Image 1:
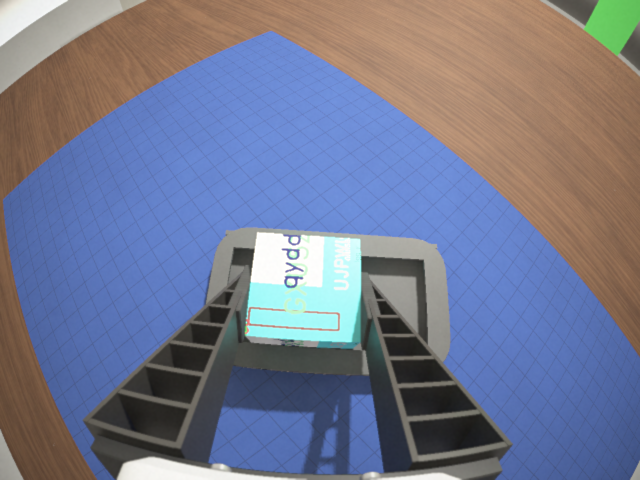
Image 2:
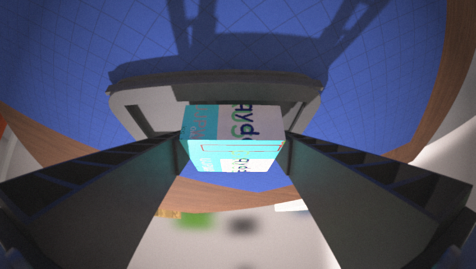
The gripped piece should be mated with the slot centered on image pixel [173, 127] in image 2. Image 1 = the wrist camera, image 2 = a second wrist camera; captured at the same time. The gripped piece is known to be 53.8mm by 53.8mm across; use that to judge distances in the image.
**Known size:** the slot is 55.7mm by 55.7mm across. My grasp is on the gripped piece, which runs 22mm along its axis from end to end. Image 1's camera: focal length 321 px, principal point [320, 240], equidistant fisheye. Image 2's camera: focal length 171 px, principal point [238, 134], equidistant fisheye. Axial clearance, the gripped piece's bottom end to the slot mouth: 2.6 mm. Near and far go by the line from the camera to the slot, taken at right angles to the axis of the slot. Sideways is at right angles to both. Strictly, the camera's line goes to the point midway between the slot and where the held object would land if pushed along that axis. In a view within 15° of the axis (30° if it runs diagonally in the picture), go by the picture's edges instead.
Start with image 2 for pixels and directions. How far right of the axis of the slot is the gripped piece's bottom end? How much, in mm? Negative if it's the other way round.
42
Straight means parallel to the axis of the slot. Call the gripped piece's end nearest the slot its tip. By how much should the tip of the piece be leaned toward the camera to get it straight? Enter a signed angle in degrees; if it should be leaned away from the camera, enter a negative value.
-2°
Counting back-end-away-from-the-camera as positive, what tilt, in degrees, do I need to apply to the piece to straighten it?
-2 degrees
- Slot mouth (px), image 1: [380, 302]
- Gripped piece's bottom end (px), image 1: [304, 298]
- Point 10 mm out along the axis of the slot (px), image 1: [384, 297]
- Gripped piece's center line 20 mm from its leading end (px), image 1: [305, 286]
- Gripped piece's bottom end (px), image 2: [232, 129]
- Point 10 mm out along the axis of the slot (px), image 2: [171, 139]
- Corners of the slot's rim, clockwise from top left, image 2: [123, 105], [207, 100], [214, 144], [153, 145]
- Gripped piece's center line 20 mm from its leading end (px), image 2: [232, 156]
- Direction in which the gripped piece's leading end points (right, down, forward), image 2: [-0.01, -0.88, 0.48]
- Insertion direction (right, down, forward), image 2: [-0.04, -0.86, 0.50]
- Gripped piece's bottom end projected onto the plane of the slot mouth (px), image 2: [232, 126]
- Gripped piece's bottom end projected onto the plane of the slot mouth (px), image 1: [304, 299]
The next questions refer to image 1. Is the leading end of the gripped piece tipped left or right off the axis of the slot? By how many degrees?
Left, 1°
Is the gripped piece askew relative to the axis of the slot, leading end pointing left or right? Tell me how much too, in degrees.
Left, 1°
